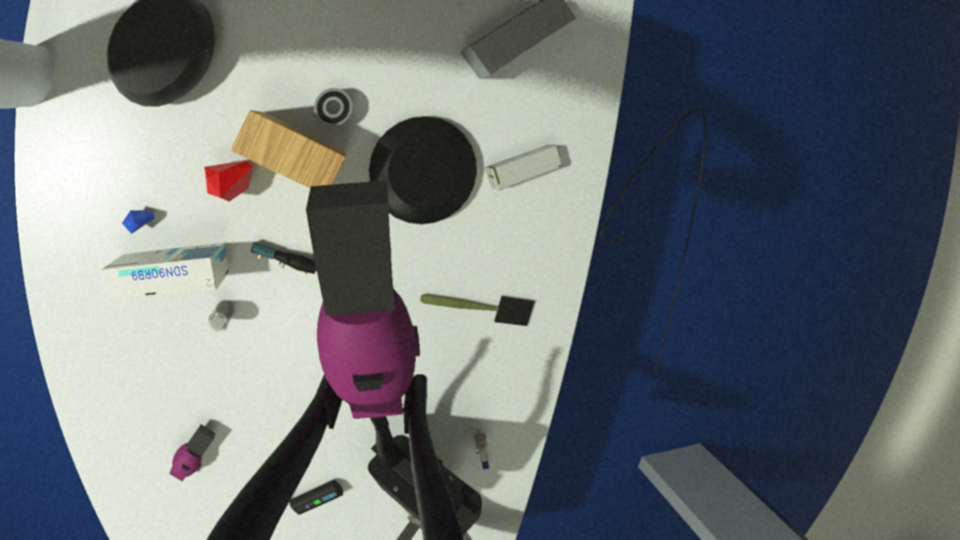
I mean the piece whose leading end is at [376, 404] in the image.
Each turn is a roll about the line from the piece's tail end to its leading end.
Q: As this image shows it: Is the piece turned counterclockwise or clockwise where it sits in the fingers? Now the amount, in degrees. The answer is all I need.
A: Counterclockwise, 10°
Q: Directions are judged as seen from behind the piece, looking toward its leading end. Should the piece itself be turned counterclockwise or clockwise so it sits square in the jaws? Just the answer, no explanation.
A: Clockwise
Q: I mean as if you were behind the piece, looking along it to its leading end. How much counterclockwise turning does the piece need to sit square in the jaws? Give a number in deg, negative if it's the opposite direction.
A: -10
